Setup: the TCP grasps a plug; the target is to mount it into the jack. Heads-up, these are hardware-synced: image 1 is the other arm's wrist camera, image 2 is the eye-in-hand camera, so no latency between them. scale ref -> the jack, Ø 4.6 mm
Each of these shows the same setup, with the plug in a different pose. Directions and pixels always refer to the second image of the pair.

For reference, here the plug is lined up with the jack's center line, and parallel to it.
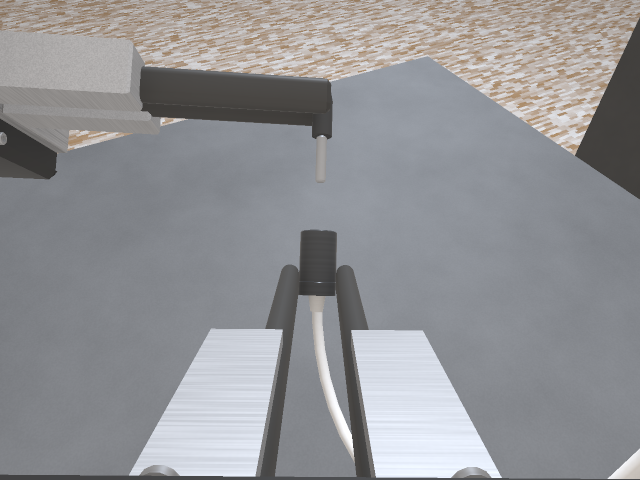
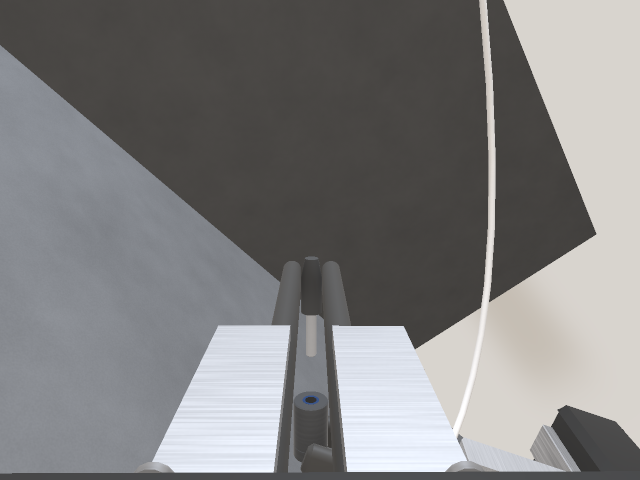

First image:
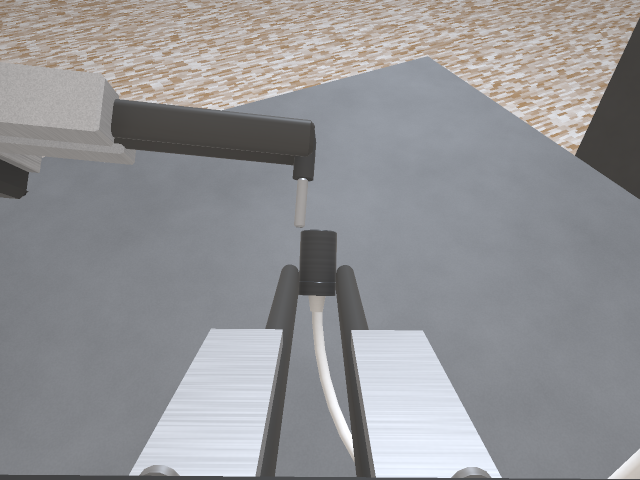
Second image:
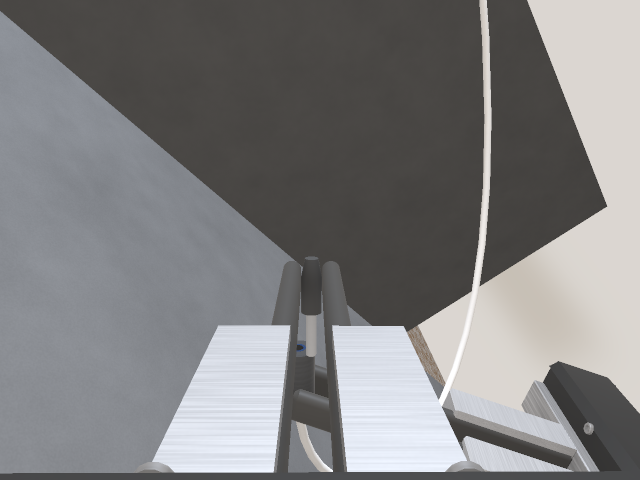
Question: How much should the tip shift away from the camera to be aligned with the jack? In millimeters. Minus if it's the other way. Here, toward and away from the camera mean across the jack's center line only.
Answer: 8.0
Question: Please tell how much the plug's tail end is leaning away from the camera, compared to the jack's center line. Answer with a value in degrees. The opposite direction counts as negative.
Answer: 2
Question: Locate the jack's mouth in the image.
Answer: (297, 347)
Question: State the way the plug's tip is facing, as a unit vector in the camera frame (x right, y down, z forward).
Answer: [-0.01, 0.98, 0.22]
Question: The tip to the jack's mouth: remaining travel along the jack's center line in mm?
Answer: 0.7 mm

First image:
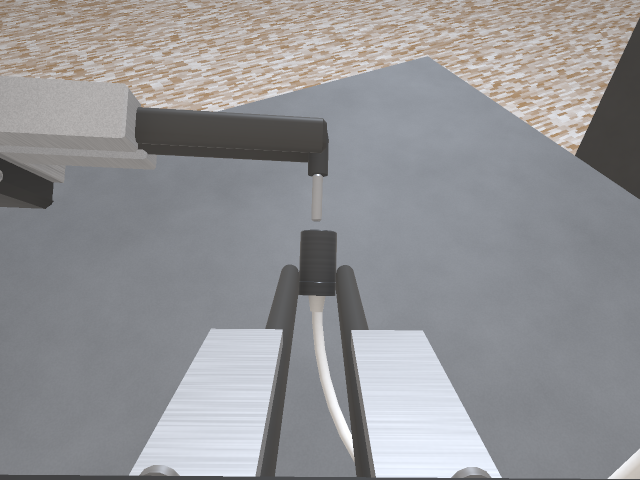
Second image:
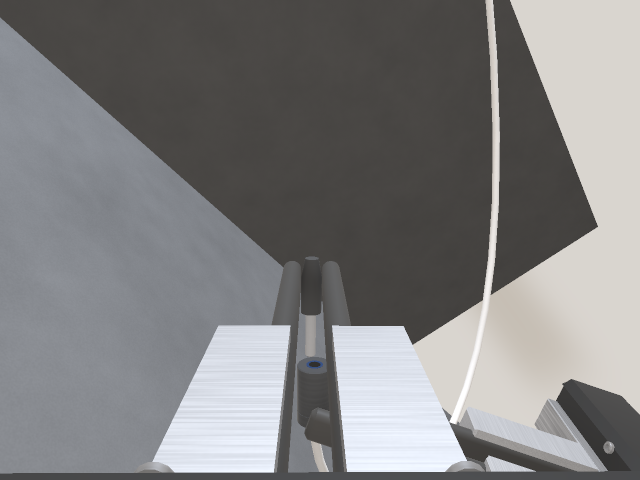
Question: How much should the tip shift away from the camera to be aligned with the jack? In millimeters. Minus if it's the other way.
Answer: 1.0
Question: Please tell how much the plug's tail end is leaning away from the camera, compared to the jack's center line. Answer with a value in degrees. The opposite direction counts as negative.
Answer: 0
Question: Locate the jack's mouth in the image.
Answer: (314, 364)
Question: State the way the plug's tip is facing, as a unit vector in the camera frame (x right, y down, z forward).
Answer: [-0.02, 0.98, 0.22]
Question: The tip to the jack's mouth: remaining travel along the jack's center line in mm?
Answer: 4.3 mm

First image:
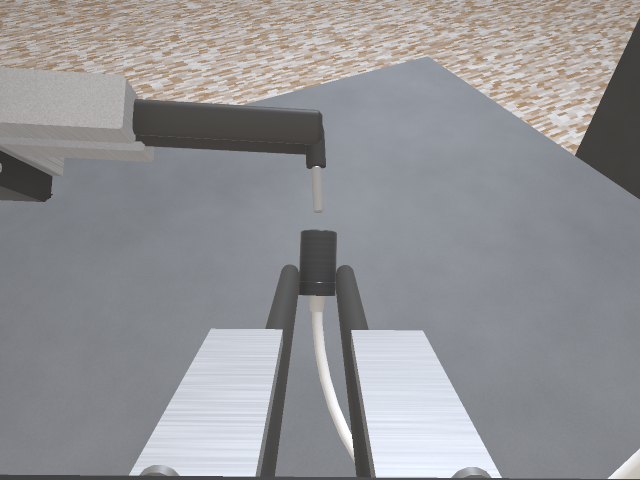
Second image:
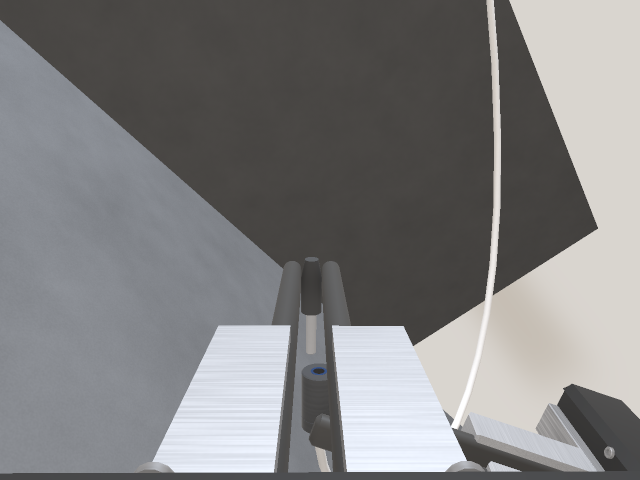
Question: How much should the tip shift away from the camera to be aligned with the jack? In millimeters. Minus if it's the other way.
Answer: 0.1
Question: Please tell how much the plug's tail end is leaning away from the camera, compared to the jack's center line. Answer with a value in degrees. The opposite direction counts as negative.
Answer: -5
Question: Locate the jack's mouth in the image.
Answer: (318, 371)
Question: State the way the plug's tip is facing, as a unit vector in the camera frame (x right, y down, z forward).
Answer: [-0.01, 0.96, 0.30]
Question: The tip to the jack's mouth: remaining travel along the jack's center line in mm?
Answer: 7.9 mm

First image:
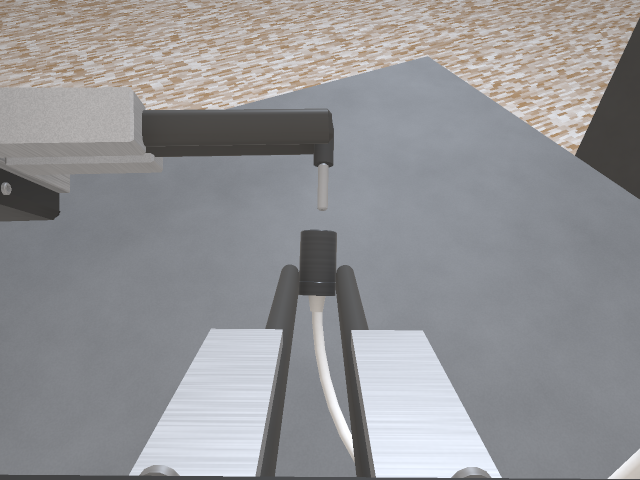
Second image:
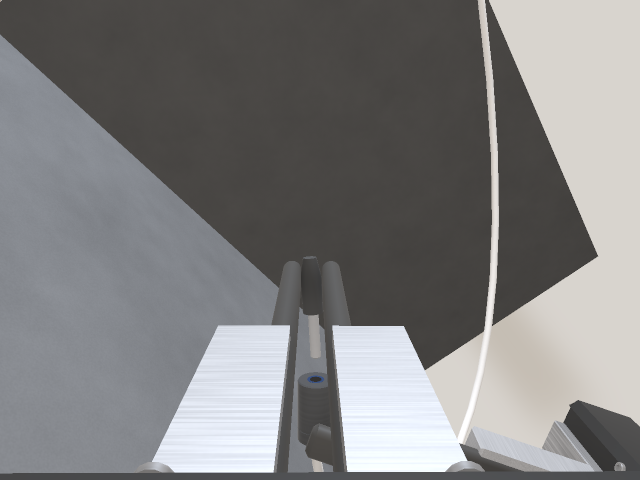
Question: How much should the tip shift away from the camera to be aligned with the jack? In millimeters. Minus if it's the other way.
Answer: -1.1
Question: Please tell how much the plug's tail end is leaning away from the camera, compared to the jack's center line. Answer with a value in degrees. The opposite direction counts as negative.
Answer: 0
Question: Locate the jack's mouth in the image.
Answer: (315, 379)
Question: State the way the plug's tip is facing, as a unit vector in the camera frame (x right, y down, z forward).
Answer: [0.06, 0.99, 0.15]
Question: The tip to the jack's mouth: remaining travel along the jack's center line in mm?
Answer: 8.4 mm

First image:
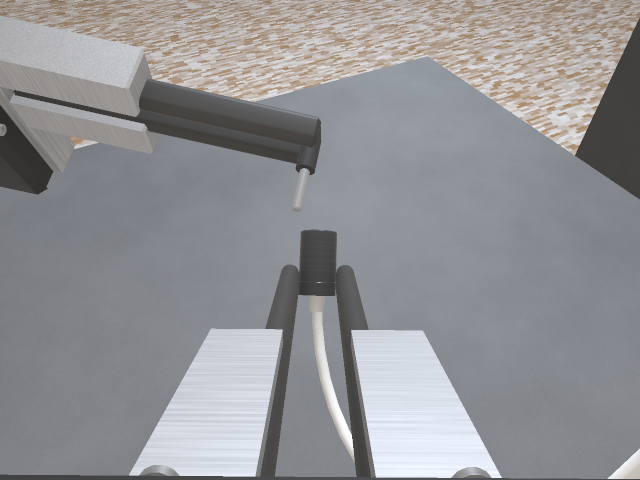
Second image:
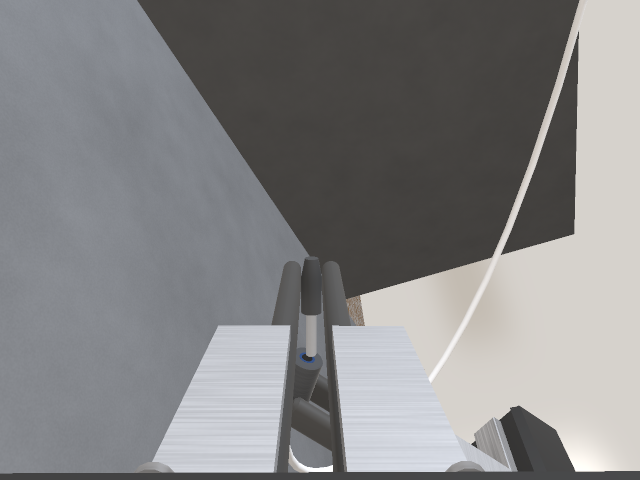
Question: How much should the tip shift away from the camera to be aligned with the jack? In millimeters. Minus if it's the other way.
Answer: 8.8
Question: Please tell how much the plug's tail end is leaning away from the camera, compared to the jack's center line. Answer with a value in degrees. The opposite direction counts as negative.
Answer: 8
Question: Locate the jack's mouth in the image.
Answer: (307, 357)
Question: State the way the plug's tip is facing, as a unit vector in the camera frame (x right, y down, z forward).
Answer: [-0.01, 0.98, 0.22]
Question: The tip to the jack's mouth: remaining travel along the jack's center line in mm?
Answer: 7.9 mm
